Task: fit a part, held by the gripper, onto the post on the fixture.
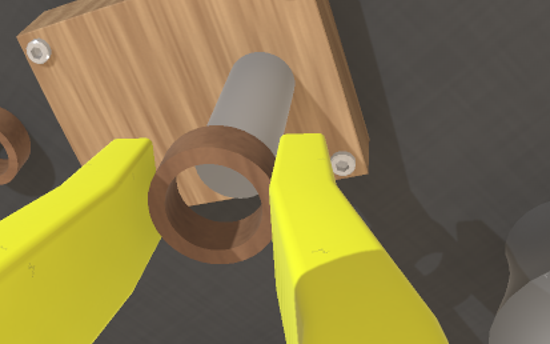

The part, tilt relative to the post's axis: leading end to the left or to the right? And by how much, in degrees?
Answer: 0°

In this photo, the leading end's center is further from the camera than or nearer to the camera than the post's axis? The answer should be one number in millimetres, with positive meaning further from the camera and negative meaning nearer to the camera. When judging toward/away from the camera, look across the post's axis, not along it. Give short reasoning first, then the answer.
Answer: Leading end at (221, 182), post at (234, 165)
Gap along the axis ≈ 3.9 mm
Pushed straight on, it lands at (225, 171)
Its miss has a component of 8.0 px further from the camera
Scale that way ≈ 3.97 px/mm
Offset = 8.0 / 3.97 = 2.0 mm
Answer: 2.0

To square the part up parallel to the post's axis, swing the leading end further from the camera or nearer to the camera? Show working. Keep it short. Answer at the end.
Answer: If it were straight, the part would be seen about 39° from end-on
It's seen about 29° from end-on
Its tail end leans 39 - 29 = 10° nearer to the camera, so its leading end points further from the camera
Answer: nearer

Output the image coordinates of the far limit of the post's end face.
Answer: (224, 195)

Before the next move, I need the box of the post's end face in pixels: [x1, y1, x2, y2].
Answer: [194, 131, 274, 198]

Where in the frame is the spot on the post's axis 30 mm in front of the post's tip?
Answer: (200, 270)

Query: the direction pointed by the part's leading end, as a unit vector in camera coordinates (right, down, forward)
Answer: [0.03, -0.38, 0.93]

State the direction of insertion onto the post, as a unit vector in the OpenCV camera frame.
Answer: [0.09, -0.51, 0.85]

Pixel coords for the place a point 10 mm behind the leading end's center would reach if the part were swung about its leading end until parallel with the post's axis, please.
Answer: (210, 214)
